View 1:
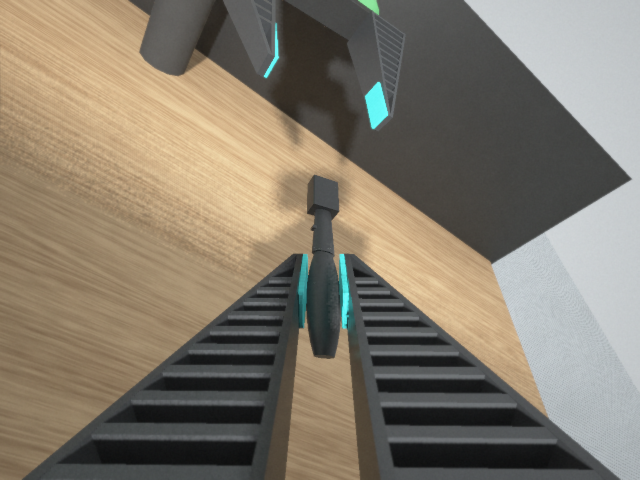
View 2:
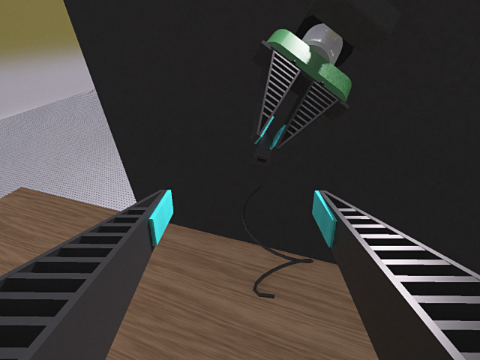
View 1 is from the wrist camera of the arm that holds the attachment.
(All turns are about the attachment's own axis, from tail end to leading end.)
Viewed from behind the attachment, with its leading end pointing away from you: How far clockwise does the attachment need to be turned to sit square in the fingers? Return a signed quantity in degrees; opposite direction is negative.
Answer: -26
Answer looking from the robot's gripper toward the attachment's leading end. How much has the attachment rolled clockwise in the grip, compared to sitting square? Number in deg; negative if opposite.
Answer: 26
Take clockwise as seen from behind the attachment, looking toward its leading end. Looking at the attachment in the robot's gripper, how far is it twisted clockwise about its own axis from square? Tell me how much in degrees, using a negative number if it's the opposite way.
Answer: 26
